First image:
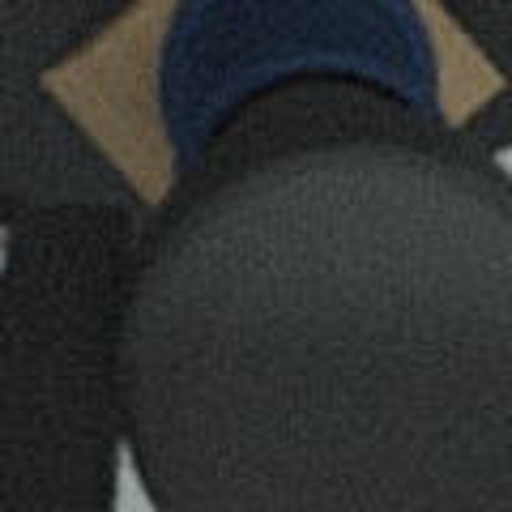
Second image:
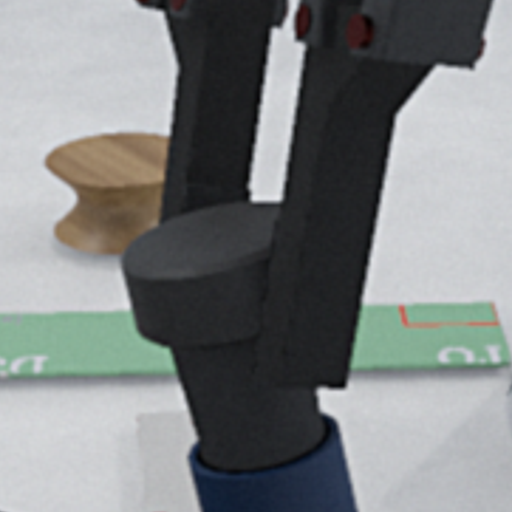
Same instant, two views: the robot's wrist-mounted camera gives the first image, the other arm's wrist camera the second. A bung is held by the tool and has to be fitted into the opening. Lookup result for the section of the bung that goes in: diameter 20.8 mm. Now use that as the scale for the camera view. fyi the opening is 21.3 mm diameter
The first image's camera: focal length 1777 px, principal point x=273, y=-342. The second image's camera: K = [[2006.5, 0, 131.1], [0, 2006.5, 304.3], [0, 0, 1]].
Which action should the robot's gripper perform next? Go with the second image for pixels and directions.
It's lined up and straight, so guide it straight in.
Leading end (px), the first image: x=322, y=201
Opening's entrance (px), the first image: x=320, y=200
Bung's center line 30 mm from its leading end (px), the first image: x=353, y=362
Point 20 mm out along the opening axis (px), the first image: x=339, y=298
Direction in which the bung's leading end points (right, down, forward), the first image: [-0.04, -0.03, 1.00]
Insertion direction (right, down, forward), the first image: [-0.04, -0.03, 1.00]
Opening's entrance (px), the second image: x=263, y=442
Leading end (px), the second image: x=262, y=440
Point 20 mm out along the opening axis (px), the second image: x=234, y=322
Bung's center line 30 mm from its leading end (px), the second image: x=220, y=258
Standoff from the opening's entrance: 0 mm
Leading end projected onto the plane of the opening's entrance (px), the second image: x=262, y=441
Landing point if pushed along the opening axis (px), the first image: x=322, y=200
